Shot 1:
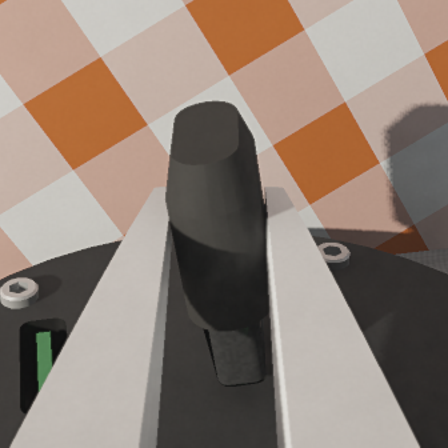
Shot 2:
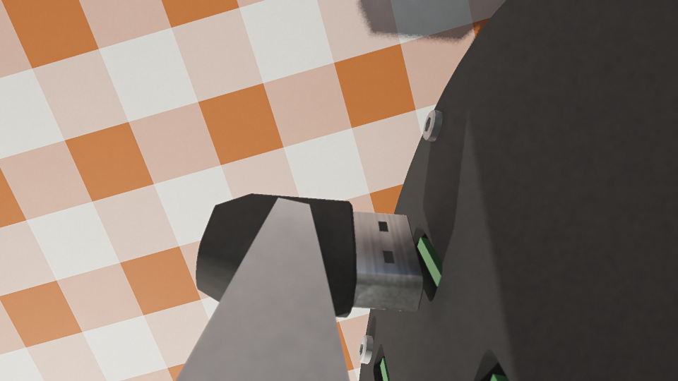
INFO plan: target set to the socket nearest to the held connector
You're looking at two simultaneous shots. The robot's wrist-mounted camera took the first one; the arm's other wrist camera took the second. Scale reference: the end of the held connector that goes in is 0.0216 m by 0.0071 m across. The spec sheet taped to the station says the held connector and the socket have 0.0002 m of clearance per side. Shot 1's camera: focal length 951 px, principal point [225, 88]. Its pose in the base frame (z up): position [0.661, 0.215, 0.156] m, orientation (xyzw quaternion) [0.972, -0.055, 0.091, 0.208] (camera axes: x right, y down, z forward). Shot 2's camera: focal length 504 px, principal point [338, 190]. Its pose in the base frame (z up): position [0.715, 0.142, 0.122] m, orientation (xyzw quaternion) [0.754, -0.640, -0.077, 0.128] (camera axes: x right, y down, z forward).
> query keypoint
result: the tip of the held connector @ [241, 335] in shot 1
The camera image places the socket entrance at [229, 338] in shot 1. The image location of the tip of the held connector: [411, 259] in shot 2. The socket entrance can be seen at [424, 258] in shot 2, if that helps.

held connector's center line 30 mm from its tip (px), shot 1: [212, 169]
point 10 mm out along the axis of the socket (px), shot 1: [230, 287]
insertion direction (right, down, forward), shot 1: [0.00, 0.92, 0.40]
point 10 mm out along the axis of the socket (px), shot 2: [373, 248]
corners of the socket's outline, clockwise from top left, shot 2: [418, 220], [444, 266], [431, 306], [408, 252]
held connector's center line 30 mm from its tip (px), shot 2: [244, 247]
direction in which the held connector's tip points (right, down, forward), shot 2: [0.99, 0.08, 0.06]
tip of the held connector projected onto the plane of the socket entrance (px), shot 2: [430, 263]
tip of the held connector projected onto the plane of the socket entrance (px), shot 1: [241, 353]

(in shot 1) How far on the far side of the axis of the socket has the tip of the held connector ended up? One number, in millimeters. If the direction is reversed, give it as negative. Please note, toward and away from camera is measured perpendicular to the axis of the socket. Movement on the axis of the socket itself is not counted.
-4

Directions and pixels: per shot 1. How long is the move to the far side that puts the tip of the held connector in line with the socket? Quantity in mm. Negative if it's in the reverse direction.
4

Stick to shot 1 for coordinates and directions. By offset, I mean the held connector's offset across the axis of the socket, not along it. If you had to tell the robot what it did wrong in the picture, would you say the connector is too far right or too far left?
I'd say it's too far right.

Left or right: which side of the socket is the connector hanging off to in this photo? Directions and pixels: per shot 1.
right

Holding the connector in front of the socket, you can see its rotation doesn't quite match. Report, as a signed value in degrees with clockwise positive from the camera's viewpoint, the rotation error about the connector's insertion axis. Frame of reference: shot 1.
+11.5 degrees

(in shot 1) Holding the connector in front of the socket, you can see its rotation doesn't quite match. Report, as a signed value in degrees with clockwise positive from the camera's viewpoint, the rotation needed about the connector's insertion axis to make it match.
-11.5 degrees

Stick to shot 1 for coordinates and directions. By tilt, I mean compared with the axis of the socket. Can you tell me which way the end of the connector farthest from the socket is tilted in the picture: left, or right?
Left

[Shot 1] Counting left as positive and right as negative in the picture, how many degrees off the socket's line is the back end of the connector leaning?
8.3°
